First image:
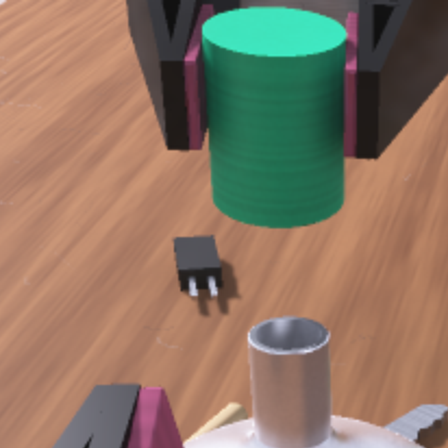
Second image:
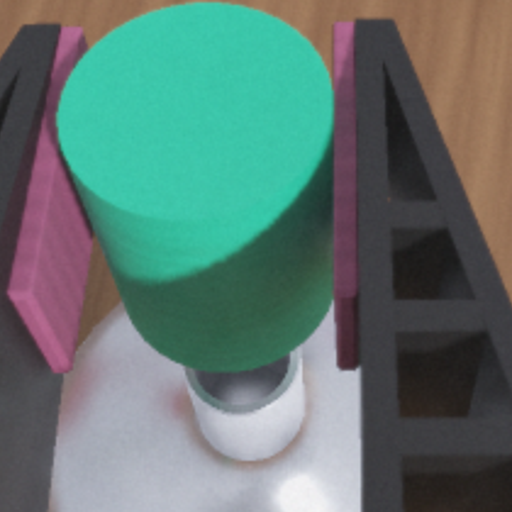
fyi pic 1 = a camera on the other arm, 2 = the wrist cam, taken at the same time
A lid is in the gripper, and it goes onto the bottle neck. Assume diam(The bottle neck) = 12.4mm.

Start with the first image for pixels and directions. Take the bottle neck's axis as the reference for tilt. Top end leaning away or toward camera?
toward
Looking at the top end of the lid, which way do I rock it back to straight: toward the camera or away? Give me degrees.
Away from the camera, 5°
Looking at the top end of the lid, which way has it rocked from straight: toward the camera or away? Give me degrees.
Toward the camera, 5°
